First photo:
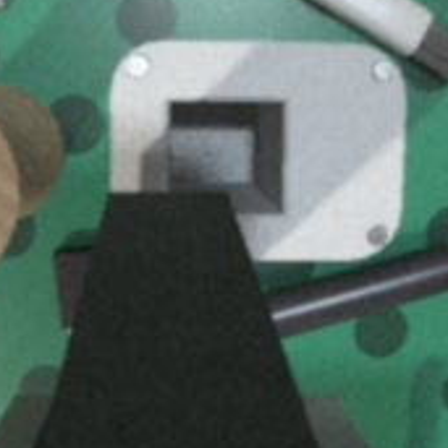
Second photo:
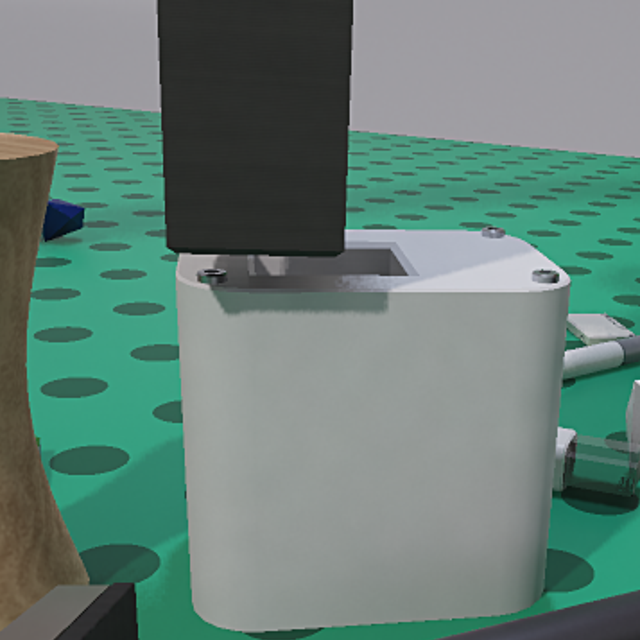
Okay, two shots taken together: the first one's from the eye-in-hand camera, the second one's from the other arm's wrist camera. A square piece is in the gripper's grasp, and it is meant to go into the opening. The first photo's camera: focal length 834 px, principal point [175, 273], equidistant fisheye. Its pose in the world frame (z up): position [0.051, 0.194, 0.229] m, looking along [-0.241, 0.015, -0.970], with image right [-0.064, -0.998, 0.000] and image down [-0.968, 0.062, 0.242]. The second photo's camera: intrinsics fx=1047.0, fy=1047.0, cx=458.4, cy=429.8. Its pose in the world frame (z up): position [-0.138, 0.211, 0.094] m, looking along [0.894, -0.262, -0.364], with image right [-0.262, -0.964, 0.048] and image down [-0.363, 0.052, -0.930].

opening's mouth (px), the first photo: [226, 158]
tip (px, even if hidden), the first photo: [167, 246]
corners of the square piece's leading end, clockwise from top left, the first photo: [114, 196], [220, 196], [219, 295], [116, 296]
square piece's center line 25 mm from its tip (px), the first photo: [169, 287]
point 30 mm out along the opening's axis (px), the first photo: [237, 177]
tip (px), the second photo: [254, 234]
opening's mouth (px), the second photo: [328, 257]
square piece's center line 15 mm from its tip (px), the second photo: [254, 128]
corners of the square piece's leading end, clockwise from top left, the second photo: [182, 214], [322, 218], [334, 257], [176, 253]
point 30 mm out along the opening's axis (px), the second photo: [328, 63]
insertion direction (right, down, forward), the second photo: [-0.05, 0.93, 0.36]
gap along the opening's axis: 7.0 mm
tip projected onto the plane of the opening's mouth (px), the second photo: [255, 282]
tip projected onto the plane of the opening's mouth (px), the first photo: [168, 239]

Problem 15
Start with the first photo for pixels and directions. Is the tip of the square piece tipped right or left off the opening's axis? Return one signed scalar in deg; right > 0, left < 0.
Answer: -1

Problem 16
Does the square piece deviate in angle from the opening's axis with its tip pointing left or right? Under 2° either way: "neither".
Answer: neither

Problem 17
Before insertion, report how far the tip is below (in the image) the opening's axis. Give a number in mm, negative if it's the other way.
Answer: 17.2

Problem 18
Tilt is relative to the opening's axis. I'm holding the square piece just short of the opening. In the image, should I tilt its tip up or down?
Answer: Down

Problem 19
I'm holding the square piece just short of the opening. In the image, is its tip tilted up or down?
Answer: Up

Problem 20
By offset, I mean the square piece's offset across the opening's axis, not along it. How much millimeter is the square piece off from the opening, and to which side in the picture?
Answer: 12.1 mm to the left

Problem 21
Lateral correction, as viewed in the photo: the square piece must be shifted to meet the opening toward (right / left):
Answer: Right
